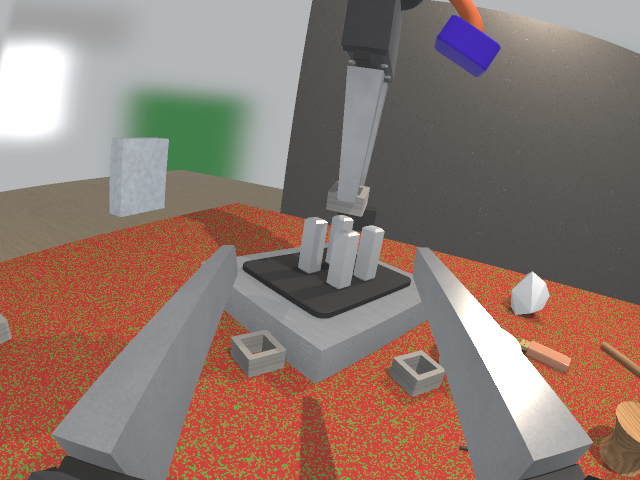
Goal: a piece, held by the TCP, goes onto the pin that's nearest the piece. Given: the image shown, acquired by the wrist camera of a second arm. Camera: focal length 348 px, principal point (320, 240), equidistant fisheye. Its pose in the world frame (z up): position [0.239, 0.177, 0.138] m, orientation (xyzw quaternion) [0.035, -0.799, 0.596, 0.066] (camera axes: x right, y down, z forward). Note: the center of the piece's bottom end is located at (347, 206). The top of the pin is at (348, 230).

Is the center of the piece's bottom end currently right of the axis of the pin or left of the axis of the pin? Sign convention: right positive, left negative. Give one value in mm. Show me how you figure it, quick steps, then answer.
Leading end at (347, 206), pin at (348, 230)
Gap along the axis ≈ 17.4 mm
Pushed straight on, it lands at (343, 229)
Its miss has a component of 4.8 px left
Scale that way ≈ 1.35 px/mm
Offset = 4.8 / 1.35 = 3.6 mm
Answer: -3.6

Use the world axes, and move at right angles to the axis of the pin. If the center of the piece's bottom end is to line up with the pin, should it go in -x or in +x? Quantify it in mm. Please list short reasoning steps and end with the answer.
Move right ≈ 3.5 mm, along [-0.99, 0.14, 0.00]
Move away from the camera ≈ -0.8 mm, along [-0.14, -0.99, 0.00]
x: 3.5 × -0.99 + -0.8 × -0.14 = -3.4 mm
Answer: -x, 3.4 mm

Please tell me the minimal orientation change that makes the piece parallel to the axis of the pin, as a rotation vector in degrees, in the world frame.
[12, -3, 0]

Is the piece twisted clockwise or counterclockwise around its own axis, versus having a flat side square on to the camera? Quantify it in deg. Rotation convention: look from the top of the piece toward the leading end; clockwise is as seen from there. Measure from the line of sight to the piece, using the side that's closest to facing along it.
clockwise, 8°

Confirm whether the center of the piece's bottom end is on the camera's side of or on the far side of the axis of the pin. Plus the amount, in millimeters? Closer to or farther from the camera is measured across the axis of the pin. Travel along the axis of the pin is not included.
Unclear from this view: probably between 4.0 mm to the camera's side and 10.0 mm to the far side. I'd look again from closer, or from another side.

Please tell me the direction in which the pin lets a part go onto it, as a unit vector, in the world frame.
[0.00, 0.00, -1.00]

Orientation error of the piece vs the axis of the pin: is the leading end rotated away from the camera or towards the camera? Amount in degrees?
away, 12°

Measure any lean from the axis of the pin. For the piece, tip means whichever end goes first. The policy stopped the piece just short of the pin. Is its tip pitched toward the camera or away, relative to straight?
Its tip is pitched away from the camera.

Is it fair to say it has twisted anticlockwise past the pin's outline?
Yes

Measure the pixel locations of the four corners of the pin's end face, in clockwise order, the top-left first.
(339, 229), (347, 228), (356, 231), (348, 232)

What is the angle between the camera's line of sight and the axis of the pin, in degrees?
76°

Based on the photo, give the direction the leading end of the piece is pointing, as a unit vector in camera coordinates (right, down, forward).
[-0.10, 0.87, 0.48]

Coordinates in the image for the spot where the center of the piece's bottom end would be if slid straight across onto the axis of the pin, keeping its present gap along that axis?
(352, 207)
